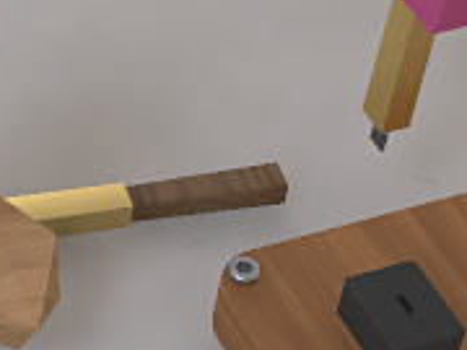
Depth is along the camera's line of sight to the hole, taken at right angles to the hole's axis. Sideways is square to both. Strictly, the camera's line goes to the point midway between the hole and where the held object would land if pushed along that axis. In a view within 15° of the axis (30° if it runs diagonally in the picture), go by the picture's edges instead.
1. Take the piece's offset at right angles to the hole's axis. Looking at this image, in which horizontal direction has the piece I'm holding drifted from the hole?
To the left.
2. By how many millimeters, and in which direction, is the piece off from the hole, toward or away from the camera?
33 mm away from the camera
